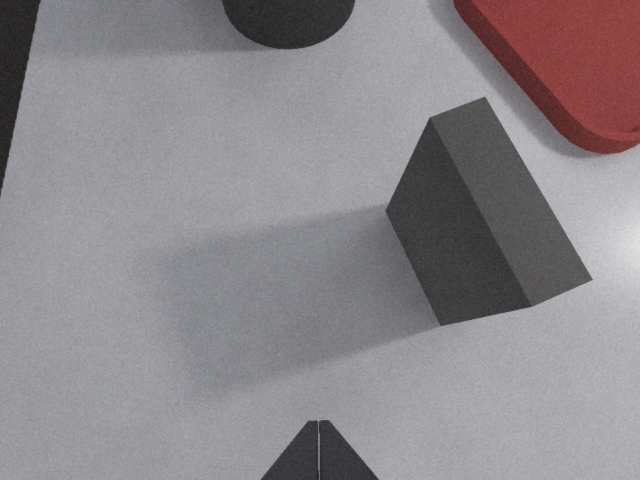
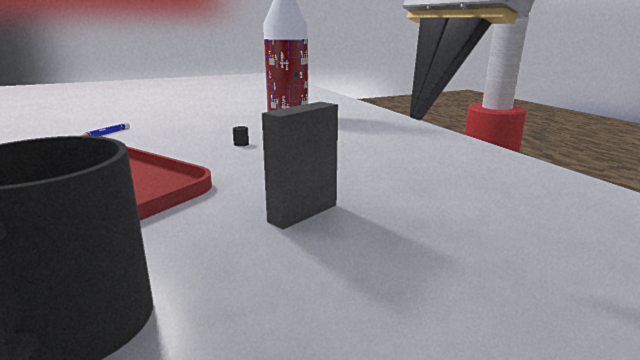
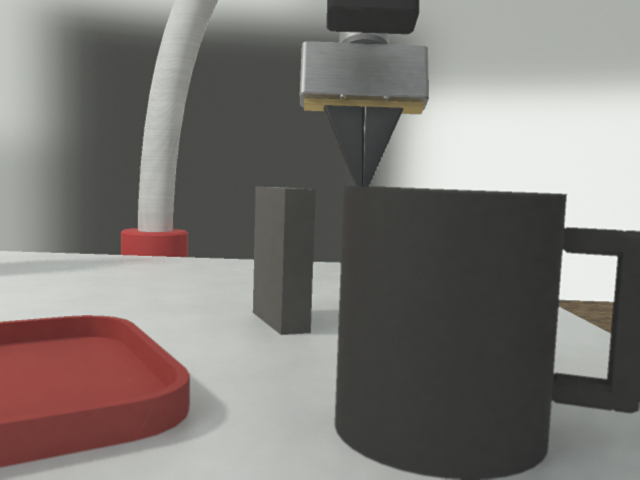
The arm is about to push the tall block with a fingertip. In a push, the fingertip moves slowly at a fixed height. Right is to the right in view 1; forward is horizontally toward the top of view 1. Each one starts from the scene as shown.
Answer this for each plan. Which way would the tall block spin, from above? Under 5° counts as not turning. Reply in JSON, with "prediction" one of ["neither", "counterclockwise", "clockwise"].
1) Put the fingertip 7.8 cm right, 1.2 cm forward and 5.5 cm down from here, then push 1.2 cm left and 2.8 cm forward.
{"prediction": "neither"}
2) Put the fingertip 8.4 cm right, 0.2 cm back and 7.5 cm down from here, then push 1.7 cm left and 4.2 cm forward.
{"prediction": "neither"}
